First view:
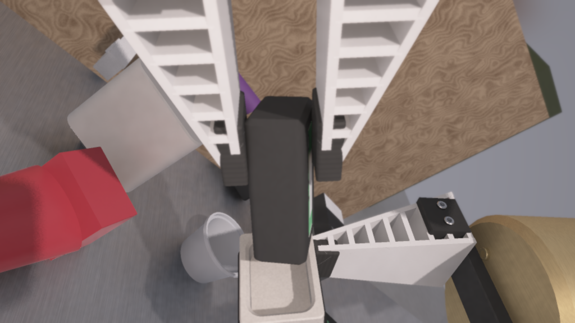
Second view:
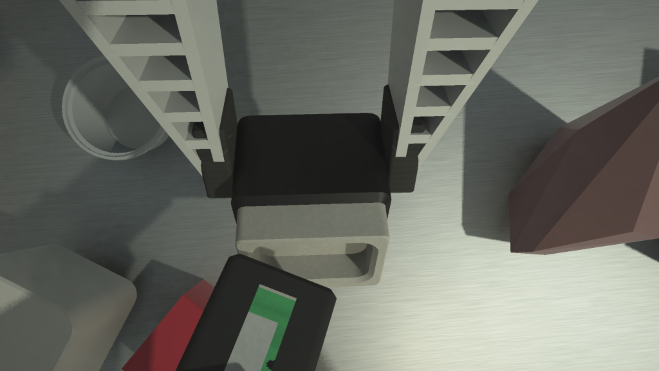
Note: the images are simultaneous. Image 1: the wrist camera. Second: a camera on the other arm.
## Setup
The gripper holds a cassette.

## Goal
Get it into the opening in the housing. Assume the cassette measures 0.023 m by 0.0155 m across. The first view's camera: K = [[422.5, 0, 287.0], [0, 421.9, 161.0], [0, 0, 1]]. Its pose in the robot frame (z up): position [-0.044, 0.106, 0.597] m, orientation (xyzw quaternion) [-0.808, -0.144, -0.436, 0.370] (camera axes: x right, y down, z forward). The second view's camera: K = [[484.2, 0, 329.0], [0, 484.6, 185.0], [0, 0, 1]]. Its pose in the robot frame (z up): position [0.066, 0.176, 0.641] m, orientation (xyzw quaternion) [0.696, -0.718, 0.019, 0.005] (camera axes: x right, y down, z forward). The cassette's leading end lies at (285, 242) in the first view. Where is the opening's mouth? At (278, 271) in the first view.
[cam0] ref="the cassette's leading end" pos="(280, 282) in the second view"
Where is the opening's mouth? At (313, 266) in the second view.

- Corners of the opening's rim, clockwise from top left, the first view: (248, 240), (303, 235), (313, 308), (250, 314)
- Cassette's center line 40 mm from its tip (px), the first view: (281, 120)
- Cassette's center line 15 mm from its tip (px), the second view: (253, 352)
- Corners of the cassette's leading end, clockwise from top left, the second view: (237, 252), (332, 289), (318, 309), (232, 276)
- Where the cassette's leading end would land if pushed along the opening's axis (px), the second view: (280, 261)
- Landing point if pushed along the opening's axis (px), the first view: (286, 251)

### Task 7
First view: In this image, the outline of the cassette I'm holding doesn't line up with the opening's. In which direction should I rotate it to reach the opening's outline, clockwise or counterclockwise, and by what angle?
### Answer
Counterclockwise, 13.8°.

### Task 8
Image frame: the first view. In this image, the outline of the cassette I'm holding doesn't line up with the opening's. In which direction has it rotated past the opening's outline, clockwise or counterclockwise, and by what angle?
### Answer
Clockwise, 13.8°.

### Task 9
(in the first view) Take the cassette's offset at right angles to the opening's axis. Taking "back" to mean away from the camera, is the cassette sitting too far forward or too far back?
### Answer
too far back

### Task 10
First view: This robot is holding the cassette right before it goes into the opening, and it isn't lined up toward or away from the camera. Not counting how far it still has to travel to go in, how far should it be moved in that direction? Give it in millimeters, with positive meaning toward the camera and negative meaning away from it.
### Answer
+7.1 mm

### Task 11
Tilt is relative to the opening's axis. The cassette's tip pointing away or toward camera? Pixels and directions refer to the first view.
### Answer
toward

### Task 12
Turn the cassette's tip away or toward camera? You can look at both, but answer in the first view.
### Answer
away

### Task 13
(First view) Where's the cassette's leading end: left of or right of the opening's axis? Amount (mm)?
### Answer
Right, 2.6 mm

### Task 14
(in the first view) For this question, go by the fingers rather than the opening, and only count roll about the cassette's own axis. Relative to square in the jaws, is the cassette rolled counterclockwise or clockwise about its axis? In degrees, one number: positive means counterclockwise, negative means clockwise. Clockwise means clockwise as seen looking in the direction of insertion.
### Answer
-11.3

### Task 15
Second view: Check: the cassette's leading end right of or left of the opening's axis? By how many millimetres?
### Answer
Left, 7.1 mm
